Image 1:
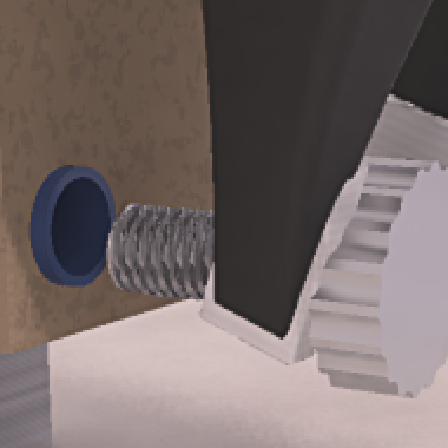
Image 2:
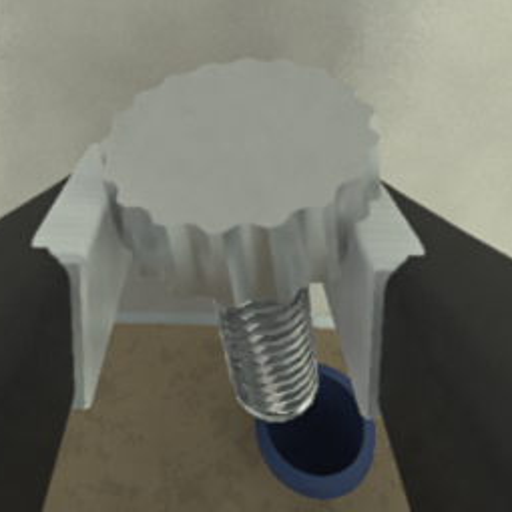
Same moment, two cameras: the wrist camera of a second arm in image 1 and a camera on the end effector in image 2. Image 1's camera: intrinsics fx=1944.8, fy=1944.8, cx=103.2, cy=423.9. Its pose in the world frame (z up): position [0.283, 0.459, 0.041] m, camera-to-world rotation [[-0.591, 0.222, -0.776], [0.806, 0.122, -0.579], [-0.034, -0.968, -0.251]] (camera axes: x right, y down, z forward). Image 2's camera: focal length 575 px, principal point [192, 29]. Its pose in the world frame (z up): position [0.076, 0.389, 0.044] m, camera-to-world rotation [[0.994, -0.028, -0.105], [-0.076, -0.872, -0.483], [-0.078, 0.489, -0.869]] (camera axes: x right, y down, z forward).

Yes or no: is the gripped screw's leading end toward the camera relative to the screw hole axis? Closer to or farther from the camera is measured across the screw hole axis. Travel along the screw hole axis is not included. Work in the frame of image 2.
no
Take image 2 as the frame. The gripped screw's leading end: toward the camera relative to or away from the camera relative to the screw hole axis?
away
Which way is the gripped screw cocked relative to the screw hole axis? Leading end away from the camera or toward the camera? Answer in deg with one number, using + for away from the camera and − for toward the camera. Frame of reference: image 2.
-2
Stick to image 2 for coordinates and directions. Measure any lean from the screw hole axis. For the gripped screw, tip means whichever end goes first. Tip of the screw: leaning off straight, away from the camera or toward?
Toward
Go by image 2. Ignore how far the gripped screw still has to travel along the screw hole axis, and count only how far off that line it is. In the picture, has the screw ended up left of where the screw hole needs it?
Yes
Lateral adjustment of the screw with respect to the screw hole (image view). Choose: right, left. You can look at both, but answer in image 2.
Right
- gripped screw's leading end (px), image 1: [127, 246]
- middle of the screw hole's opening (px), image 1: [81, 226]
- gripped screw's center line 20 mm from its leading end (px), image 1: [264, 262]
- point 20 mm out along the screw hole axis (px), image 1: [209, 237]
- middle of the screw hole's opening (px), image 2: [314, 420]
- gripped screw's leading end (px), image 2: [274, 378]
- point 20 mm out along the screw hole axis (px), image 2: [318, 326]
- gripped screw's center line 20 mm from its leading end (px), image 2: [257, 274]
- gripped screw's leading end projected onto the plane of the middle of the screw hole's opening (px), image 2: [274, 394]
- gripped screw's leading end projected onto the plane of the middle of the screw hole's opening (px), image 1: [104, 244]
